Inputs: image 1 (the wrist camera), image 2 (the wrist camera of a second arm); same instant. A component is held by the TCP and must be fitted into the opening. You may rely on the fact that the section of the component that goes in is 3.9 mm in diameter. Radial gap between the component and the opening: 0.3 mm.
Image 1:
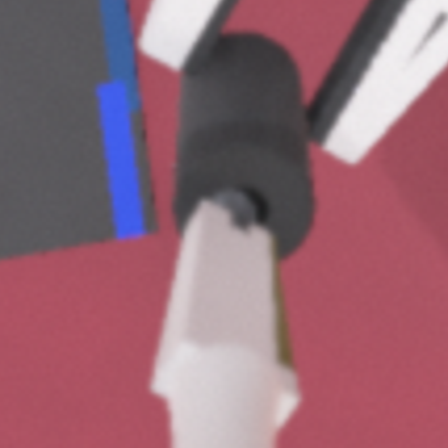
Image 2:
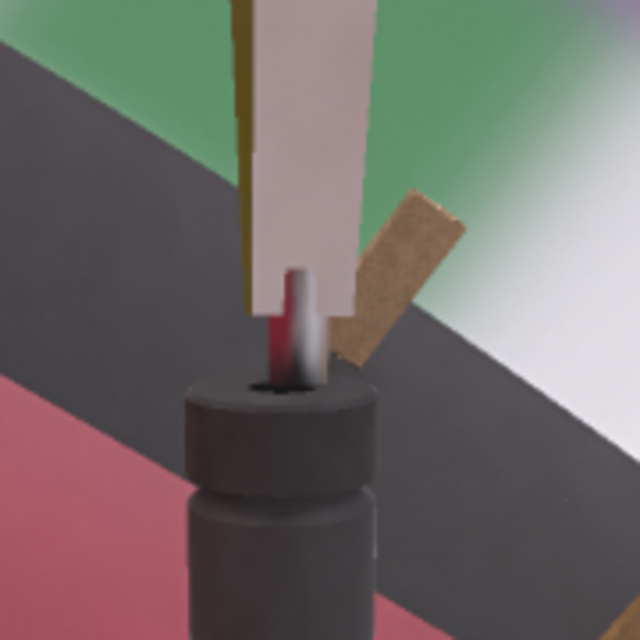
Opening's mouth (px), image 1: [244, 209]
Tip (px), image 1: [230, 210]
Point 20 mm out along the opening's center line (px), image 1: [246, 315]
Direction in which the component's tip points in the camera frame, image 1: [0.02, -0.63, 0.78]
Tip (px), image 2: [297, 383]
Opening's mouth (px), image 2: [281, 387]
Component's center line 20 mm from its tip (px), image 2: [301, 78]
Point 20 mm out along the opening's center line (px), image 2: [281, 80]
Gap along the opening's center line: 0 mm
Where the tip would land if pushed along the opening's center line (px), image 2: [297, 386]
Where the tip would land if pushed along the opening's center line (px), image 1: [230, 209]
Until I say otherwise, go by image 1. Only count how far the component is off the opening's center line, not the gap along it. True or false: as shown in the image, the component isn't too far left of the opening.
False
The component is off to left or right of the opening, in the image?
Left
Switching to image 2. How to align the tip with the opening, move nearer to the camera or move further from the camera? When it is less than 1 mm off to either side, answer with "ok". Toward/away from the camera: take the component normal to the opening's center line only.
ok
